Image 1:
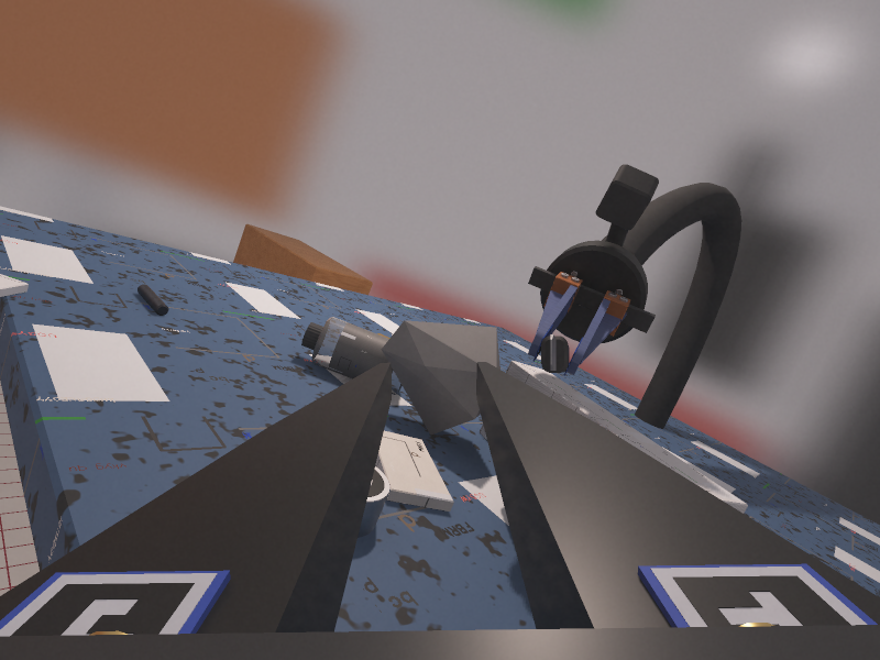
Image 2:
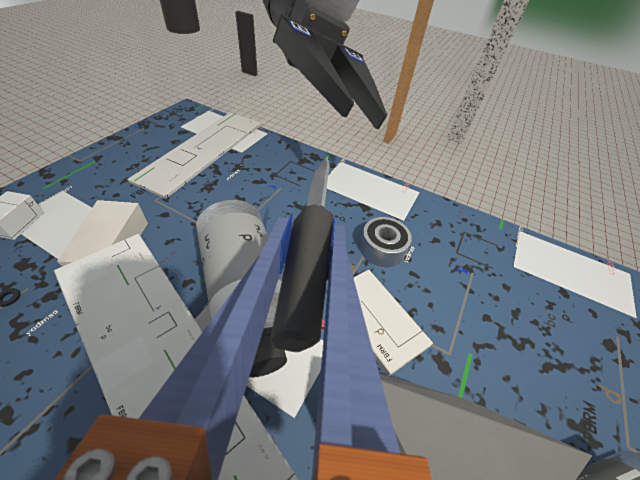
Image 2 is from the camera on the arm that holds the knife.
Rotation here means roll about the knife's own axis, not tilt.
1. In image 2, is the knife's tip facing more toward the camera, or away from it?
away
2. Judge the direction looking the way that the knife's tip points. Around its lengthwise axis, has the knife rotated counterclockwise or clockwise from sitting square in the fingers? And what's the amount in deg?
25° clockwise
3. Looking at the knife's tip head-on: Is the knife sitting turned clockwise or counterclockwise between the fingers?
counterclockwise
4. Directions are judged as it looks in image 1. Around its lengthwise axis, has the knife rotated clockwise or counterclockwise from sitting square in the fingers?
counterclockwise
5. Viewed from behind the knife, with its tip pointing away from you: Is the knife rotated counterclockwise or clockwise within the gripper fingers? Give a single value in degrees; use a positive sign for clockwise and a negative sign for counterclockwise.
+25
